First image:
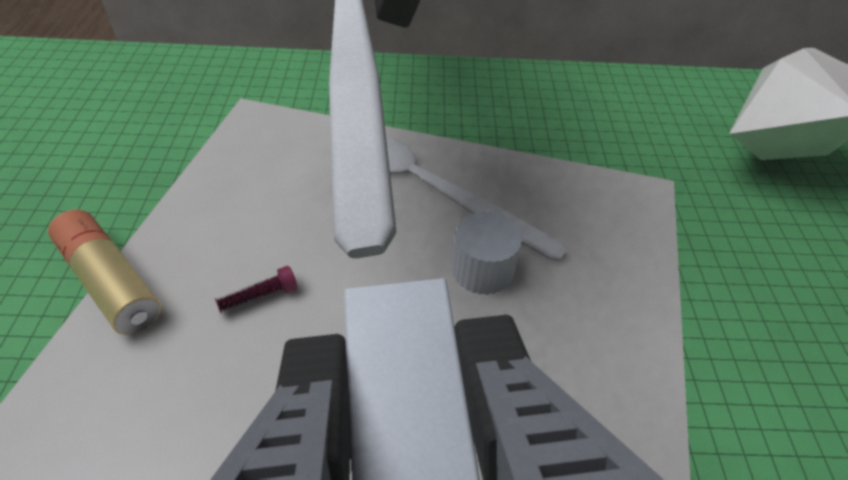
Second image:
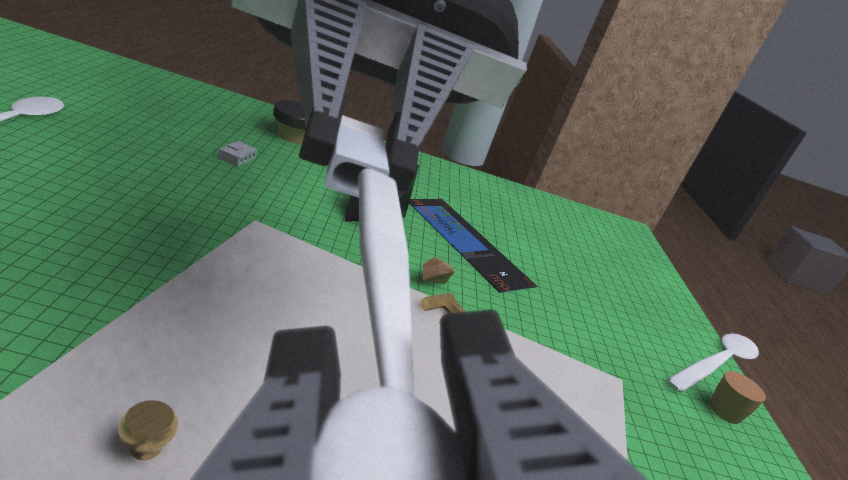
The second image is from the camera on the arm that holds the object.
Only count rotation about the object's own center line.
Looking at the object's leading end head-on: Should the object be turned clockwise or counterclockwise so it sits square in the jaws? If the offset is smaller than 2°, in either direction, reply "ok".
clockwise
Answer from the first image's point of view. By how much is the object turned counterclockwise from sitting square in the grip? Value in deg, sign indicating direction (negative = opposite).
29.7
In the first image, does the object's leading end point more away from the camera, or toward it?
toward
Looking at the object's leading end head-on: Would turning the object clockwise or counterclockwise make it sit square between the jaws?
clockwise
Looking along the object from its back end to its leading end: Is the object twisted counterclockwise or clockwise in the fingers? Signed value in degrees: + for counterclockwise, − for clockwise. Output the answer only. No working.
-29.7
